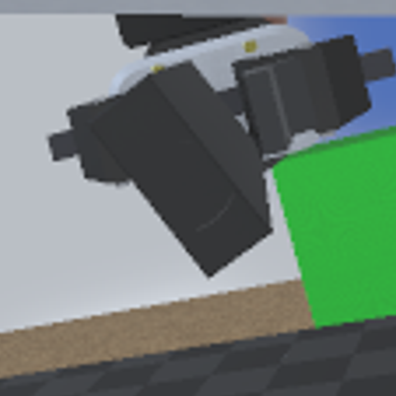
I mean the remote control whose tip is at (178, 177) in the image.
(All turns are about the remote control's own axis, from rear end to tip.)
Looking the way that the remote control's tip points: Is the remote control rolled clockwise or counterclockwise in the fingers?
Clockwise
